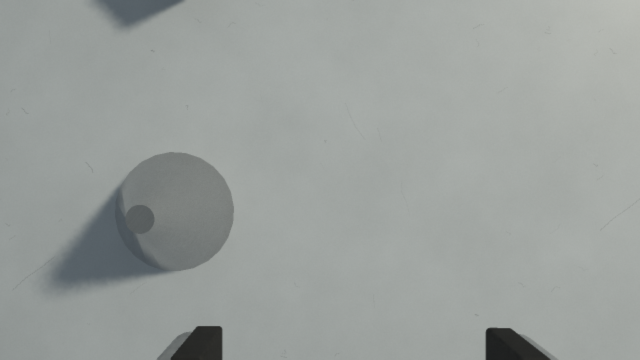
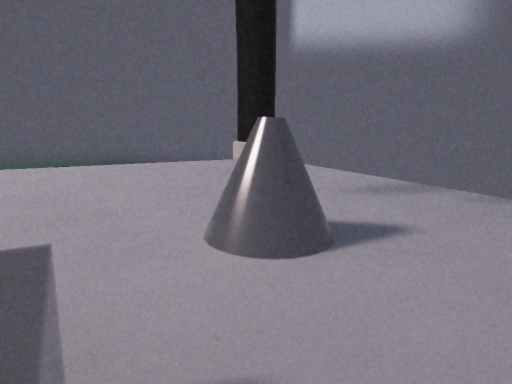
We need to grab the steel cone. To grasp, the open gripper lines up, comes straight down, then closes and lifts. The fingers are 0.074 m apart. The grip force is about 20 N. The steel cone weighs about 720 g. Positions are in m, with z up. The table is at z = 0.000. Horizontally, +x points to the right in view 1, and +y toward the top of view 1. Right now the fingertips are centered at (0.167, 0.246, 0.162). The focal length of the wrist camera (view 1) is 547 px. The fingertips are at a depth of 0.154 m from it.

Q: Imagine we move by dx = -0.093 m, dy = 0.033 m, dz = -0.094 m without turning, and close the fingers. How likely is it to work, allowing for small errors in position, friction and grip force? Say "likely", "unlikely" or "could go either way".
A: unlikely

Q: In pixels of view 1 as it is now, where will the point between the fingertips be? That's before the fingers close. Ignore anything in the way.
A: (136, 217)

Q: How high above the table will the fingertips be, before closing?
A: 0.068 m

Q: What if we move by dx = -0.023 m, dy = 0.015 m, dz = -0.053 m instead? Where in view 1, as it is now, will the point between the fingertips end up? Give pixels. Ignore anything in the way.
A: (284, 272)

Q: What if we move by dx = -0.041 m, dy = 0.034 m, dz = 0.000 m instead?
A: (209, 235)

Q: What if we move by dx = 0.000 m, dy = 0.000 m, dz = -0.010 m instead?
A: (351, 346)

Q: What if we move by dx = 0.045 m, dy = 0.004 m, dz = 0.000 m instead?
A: (512, 343)

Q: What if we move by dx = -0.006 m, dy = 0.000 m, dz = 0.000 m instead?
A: (331, 357)

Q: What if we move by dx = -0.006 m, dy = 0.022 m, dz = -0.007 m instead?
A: (331, 273)
